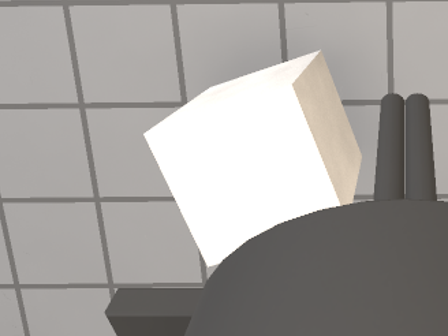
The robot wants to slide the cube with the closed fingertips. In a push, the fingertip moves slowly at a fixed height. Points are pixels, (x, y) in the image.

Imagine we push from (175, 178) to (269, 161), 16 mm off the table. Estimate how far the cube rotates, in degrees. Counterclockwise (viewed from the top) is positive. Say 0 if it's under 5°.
19
